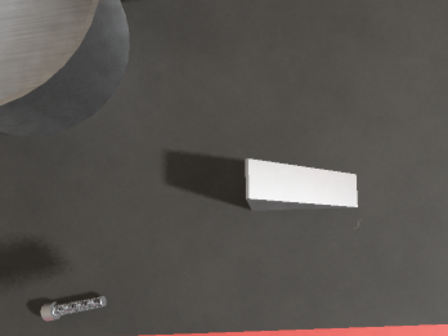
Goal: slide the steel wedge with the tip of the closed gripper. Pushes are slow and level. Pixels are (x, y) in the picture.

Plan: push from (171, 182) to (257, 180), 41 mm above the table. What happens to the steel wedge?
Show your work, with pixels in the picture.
In the picture, it goes mostly right.
The center of mass is at (289, 188). Projected to the push's height, it's at (290, 179).
The push's line passes through the center of mass.
Pushing right, through the center of mass, slides it with almost no turn.
Answer: It slides along with almost no turn.
